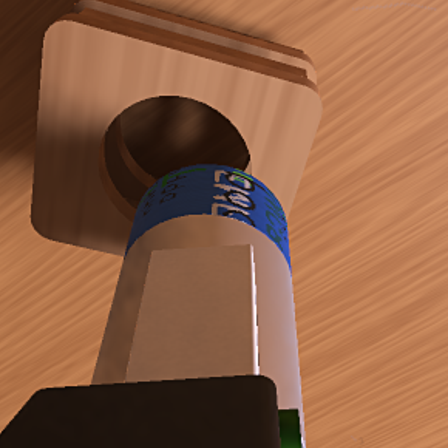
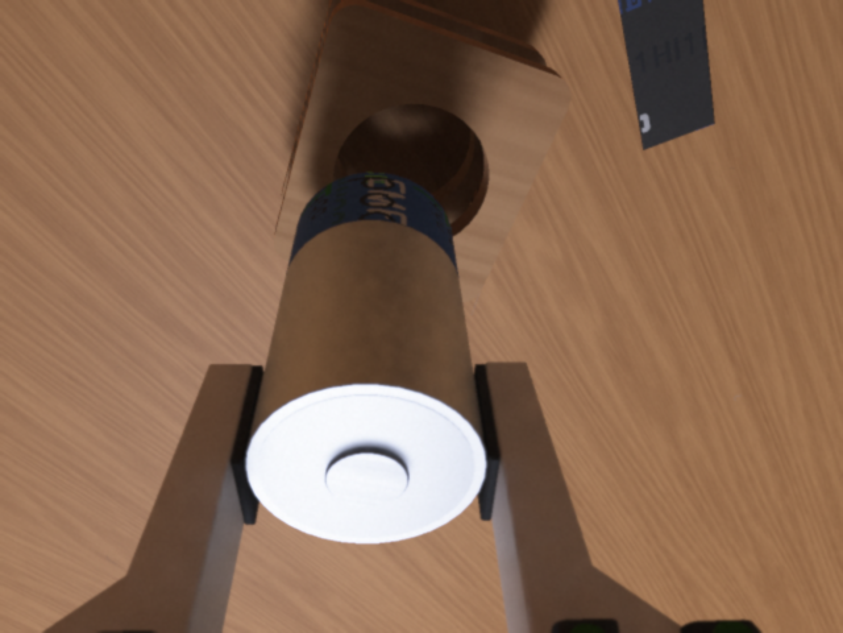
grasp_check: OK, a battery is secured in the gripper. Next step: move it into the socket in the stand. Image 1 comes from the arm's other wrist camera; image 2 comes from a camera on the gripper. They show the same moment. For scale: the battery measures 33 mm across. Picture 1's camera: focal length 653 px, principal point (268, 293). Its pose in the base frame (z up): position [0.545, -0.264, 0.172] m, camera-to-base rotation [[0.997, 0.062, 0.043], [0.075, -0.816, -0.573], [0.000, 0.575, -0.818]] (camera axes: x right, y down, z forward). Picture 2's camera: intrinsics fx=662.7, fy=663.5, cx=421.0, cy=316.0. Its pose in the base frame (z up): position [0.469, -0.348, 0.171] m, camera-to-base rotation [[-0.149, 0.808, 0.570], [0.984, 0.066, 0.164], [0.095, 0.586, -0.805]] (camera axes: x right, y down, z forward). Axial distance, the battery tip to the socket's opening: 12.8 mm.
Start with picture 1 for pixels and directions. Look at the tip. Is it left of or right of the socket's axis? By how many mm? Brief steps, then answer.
Tip at (211, 232), socket at (175, 171)
Gap along the axis ≈ 12.8 mm
Pushed straight in, it lands at (215, 205)
Its miss has a component of 45.6 px right
Scale that way ≈ 4.42 px/mm
Offset = 45.6 / 4.42 = 10.3 mm
=> Right, 10.3 mm
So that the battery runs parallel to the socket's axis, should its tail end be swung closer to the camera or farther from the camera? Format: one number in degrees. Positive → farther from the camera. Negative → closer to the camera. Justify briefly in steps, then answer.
Tip at (211, 232)
10 mm back along its center line: (209, 259)
If it were straight, that would be at (207, 257)
The difference has a component of 2.0 px farther from the camera
At about 4.15 px/mm, that's 2.0 / 4.15 = 0.5 mm
Its tail end leans asin(0.5 / 10) = 3° that way, so its tip points closer to the camera
=> -3
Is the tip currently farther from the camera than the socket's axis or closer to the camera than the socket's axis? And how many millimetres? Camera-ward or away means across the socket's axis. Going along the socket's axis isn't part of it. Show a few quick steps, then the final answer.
Picture 1: tip at (211, 232), socket at (175, 171)
Picture 2: tip at (374, 244), socket at (411, 181)
Let g be the gap along the axis, d the offset away from picture 1's camera, and s the offset to the right in picture 1
s ≈ 10.3 mm
In picture 1 it looks 10.3 mm out along the axis: 0.43 g + 0.9 d - 0.07 s = 10.3
In picture 2 it looks 11.0 mm out along the axis: 0.42 g - 0.43 d + 0.8 s = 11.0
Solving: g = 12.8 mm, d = 6.1 mm
=> Farther, 6.1 mm
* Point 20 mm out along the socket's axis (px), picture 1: (163, 213)
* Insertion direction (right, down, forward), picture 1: [0.00, -0.57, 0.82]
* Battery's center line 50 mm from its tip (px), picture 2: (369, 415)
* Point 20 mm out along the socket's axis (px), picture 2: (420, 225)
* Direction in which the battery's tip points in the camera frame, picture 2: [-0.04, -0.60, 0.80]
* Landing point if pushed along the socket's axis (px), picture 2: (372, 215)
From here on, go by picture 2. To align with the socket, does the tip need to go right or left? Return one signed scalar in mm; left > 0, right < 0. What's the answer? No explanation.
-9.7
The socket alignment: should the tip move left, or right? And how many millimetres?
Right, 9.7 mm
